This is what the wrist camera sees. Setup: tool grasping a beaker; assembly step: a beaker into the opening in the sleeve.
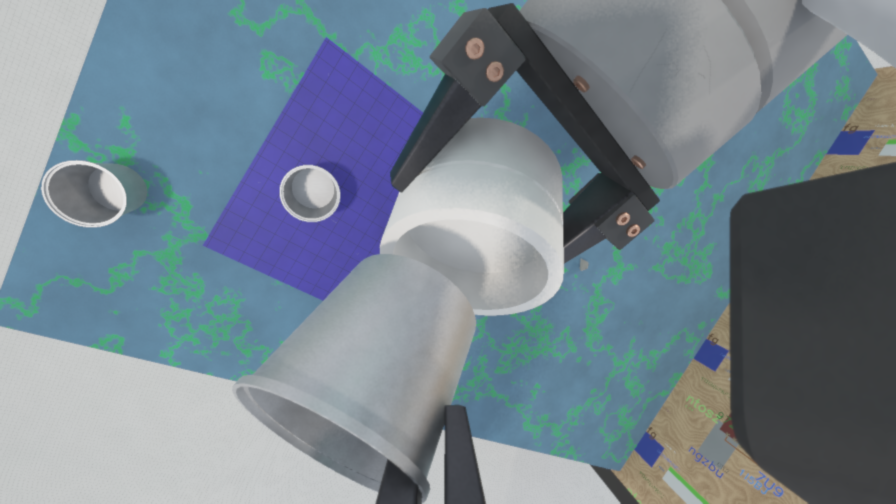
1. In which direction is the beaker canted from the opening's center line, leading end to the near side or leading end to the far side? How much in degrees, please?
far side, 8°
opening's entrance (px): (468, 272)
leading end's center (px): (412, 305)
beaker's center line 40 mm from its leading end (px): (338, 428)
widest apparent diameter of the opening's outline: 157 px
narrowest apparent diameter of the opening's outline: 87 px
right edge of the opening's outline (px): (543, 289)
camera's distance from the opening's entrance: 12.1 cm
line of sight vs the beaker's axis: 58°
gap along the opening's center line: 16.7 mm
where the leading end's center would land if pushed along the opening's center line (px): (424, 262)
